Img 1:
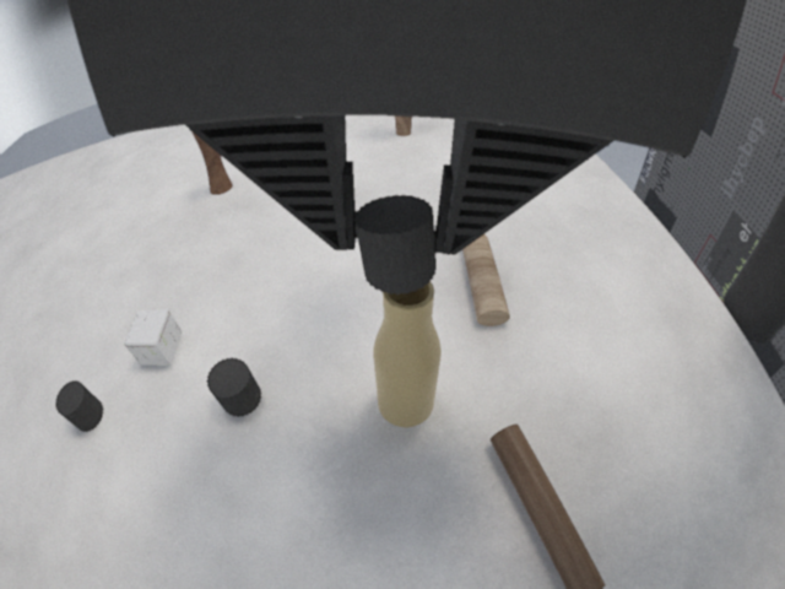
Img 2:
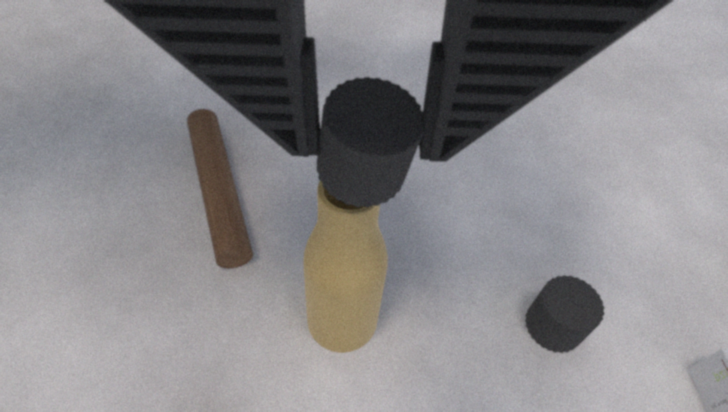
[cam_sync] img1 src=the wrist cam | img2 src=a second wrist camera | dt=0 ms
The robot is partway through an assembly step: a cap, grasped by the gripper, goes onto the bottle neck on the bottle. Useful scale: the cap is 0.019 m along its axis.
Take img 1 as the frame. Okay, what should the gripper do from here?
Swing the cap's tail end 5 degrees to the right and 6 degrees nearer to the camera, pivoting on its lower end. Move the cap 2.5 mm to the right. Then guide it straight on.
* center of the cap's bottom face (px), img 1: (400, 270)
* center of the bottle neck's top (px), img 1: (408, 289)
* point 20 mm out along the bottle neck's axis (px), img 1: (409, 239)
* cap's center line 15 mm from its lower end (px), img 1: (395, 226)
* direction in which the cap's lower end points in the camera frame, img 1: [0.11, 0.76, 0.65]
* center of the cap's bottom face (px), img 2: (361, 168)
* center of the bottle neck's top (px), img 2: (349, 188)
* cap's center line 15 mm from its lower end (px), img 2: (371, 128)
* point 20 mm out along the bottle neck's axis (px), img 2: (352, 130)
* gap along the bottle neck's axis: 8.0 mm
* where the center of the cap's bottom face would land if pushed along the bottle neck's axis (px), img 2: (359, 190)
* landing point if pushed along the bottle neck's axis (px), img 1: (400, 288)
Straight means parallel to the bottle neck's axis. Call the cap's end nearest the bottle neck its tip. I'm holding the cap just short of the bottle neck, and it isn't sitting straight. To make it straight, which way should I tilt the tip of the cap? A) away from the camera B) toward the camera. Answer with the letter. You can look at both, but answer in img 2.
B
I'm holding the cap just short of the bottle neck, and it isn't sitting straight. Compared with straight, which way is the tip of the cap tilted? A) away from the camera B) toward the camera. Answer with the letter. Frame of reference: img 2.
A
